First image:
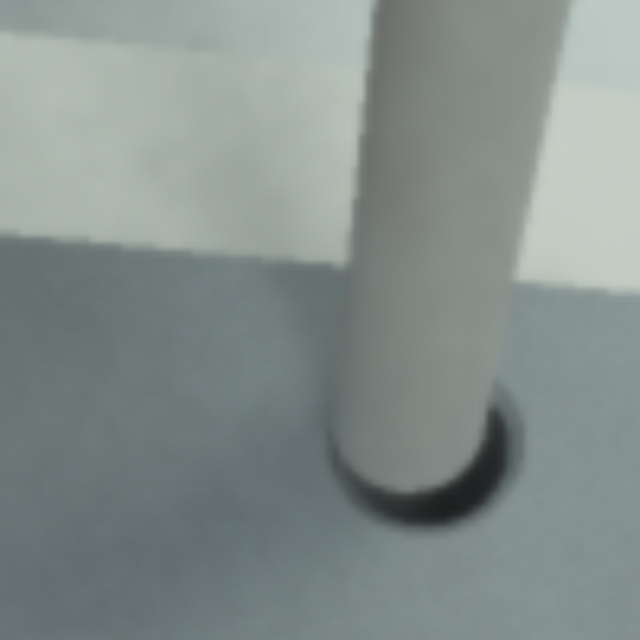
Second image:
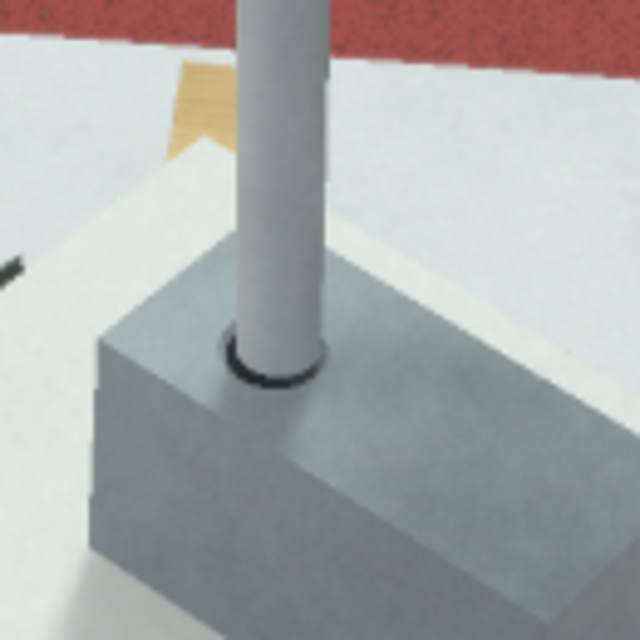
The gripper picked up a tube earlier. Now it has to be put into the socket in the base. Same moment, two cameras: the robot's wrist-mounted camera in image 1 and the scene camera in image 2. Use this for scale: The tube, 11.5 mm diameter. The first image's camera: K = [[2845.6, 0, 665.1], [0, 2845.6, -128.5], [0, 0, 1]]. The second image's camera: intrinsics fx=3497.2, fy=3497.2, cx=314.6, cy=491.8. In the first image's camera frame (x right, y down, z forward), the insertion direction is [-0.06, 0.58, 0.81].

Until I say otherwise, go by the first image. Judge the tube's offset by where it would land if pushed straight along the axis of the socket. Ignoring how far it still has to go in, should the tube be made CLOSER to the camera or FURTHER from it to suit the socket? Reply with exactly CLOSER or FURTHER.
CLOSER
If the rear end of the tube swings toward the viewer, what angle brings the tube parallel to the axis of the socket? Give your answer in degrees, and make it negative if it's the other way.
-1
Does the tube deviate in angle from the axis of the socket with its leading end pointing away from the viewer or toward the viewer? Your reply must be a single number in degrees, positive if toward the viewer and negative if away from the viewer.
-1
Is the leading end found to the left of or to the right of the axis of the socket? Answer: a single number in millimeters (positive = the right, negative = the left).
-1.4
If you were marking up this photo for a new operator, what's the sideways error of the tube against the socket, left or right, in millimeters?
Left, 1.4 mm
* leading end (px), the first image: (408, 419)
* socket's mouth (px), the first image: (427, 442)
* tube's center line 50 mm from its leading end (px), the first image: (461, 74)
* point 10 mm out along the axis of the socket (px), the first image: (426, 384)
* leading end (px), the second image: (279, 347)
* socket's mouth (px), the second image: (272, 350)
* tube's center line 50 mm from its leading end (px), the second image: (283, 48)
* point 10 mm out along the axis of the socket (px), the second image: (277, 296)
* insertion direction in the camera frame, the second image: [-0.08, 0.68, 0.73]
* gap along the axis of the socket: 2.1 mm
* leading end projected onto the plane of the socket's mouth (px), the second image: (278, 358)
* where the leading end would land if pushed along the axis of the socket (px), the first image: (408, 431)
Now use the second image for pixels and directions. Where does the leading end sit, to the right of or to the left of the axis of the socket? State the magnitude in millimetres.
right, 0.9 mm
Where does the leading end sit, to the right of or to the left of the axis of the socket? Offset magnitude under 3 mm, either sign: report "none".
none
